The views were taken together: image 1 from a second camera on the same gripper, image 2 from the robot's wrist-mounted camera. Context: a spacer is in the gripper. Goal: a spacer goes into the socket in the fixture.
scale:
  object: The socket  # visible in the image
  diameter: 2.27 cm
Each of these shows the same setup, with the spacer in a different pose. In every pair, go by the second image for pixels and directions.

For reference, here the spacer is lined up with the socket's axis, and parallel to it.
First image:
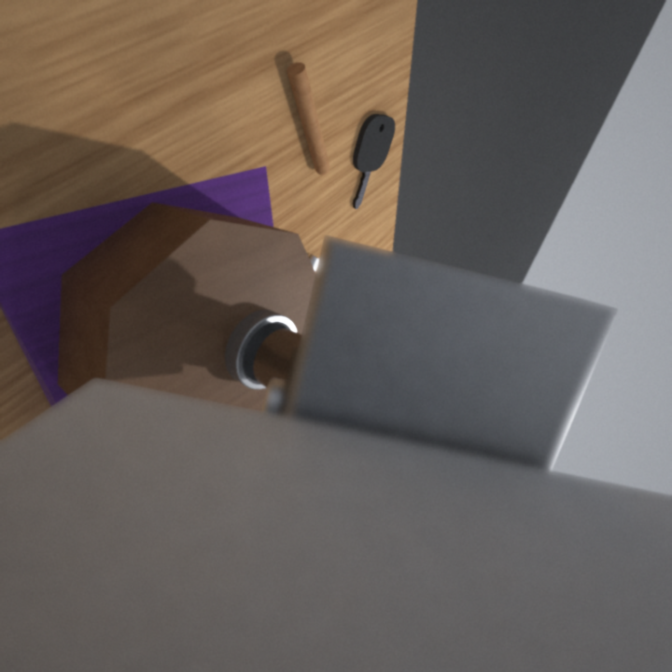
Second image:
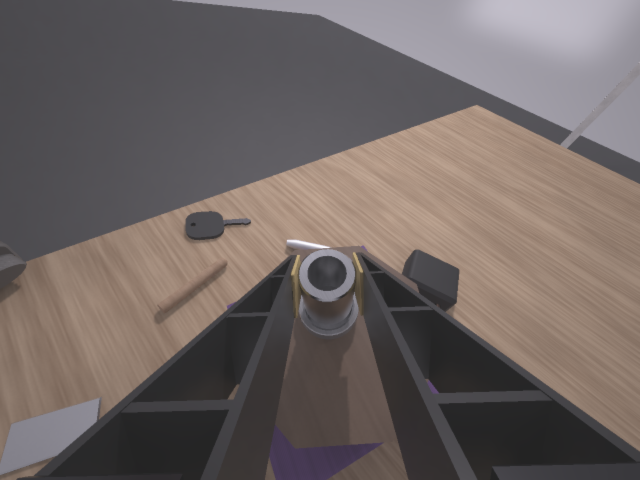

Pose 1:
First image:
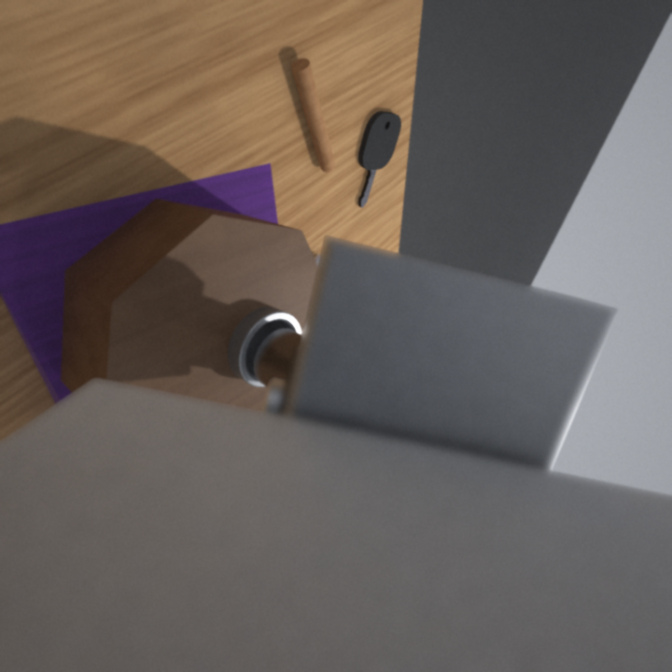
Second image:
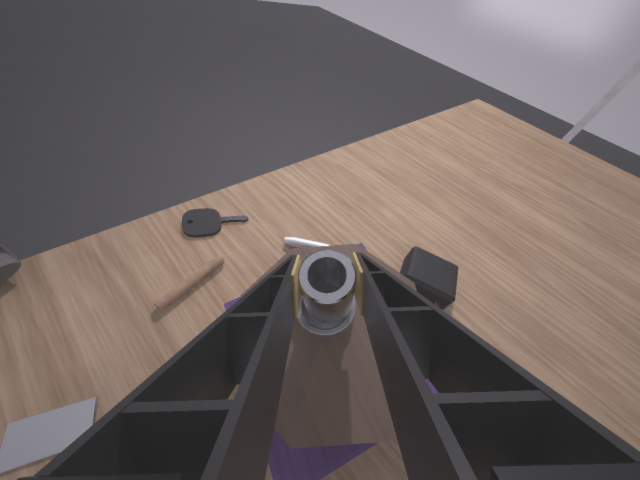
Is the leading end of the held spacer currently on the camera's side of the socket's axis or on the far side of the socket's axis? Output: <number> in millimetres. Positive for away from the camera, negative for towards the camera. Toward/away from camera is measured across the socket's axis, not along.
+1

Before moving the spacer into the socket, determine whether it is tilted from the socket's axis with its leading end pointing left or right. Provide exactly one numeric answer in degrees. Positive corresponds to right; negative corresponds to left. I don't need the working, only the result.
+0.2

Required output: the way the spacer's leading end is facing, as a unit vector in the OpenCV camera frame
[0.04, 0.53, 0.85]

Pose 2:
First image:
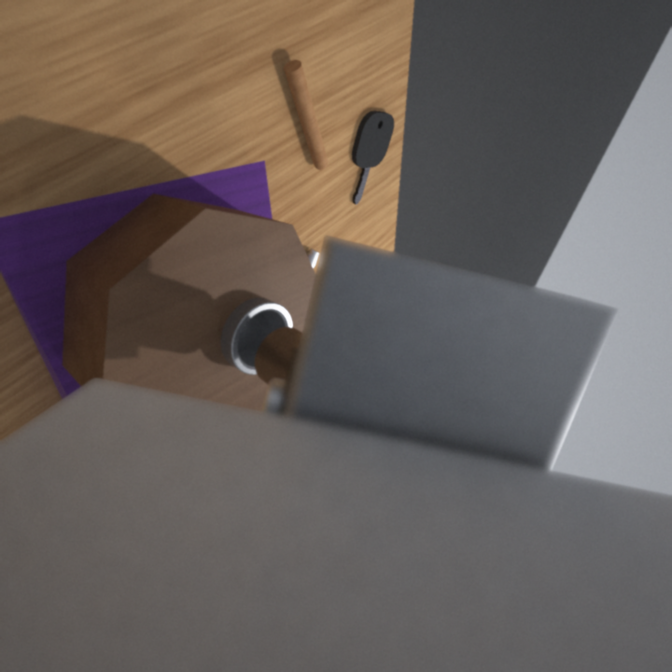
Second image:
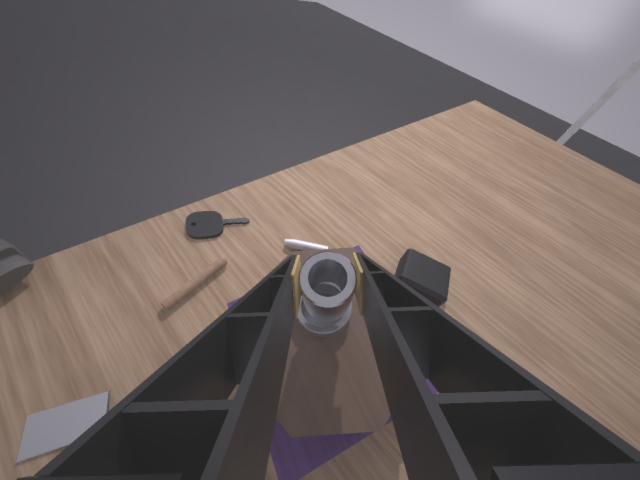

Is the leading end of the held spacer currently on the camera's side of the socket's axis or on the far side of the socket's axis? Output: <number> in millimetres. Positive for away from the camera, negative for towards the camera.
-1

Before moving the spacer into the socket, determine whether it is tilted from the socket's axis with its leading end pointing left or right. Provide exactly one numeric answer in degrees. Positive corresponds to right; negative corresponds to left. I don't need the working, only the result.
-0.9

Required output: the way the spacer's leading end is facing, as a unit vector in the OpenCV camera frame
[0.02, 0.46, 0.89]

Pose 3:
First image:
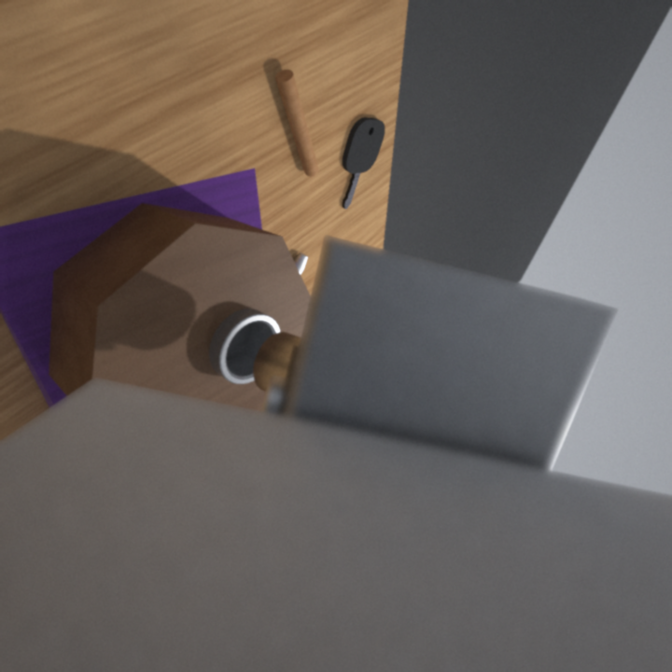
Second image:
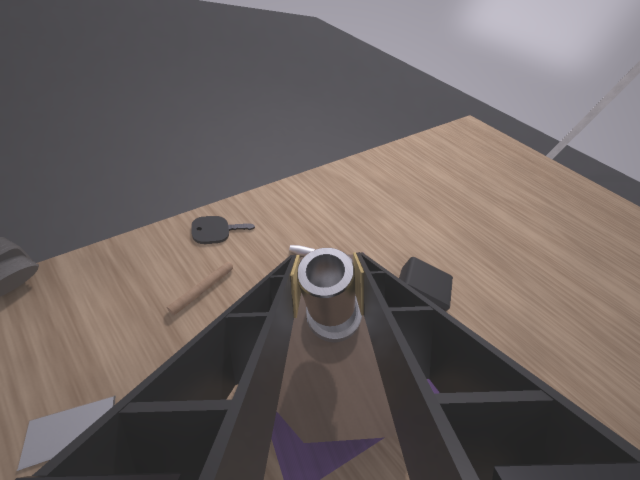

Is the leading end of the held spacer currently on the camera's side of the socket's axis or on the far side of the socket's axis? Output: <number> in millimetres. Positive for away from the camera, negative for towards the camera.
-2

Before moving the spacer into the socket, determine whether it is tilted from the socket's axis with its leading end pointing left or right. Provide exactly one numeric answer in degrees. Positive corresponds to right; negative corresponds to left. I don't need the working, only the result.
+6.4

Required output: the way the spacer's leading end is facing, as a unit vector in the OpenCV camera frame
[0.11, 0.62, 0.77]

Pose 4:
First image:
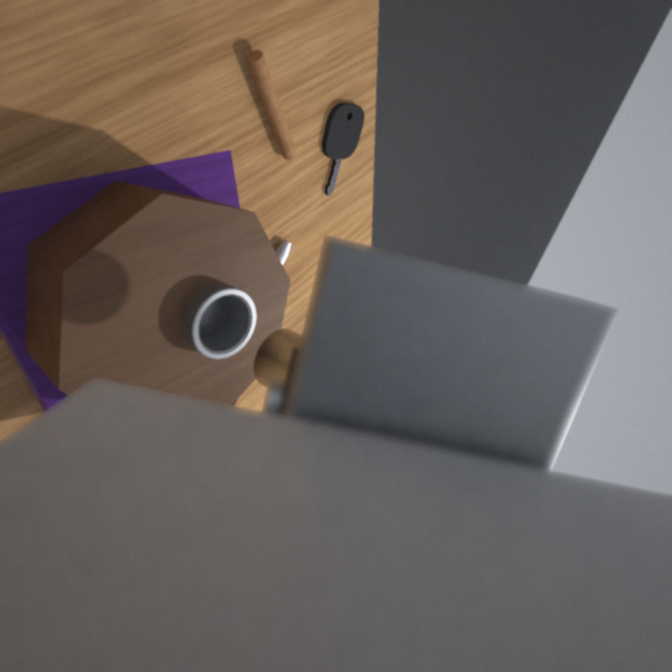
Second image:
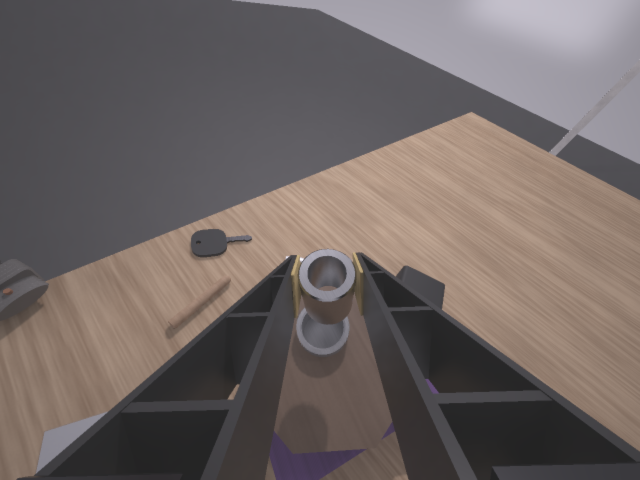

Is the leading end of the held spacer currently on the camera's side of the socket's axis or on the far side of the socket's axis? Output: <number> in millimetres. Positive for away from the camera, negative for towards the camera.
+4

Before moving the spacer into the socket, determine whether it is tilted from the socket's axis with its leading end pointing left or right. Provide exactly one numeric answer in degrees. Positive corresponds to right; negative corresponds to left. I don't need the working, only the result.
+0.4

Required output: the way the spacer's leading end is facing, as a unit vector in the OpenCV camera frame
[0.04, 0.57, 0.82]
